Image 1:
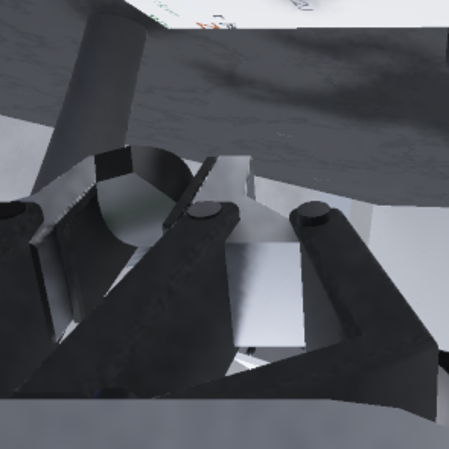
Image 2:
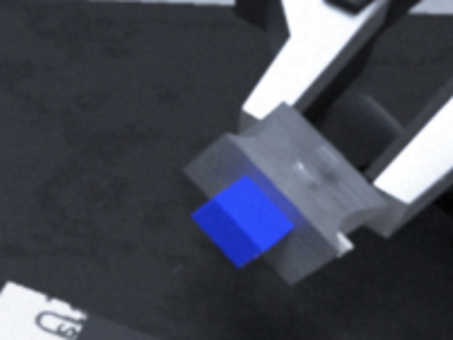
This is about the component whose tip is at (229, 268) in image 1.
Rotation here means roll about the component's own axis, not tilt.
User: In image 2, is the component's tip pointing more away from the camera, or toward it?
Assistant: Toward
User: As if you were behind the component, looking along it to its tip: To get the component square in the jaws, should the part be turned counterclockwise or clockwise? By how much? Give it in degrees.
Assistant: 16° clockwise
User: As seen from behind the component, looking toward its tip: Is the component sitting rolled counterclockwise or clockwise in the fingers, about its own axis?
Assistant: Counterclockwise
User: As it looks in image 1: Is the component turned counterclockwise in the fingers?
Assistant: Yes
